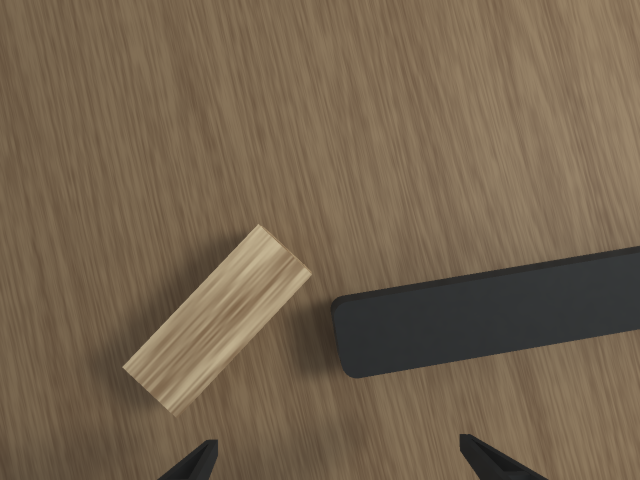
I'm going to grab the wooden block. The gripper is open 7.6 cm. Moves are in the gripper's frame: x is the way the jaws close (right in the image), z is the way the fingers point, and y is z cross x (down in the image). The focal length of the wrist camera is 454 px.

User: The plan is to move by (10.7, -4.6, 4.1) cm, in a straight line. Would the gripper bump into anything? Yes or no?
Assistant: Yes
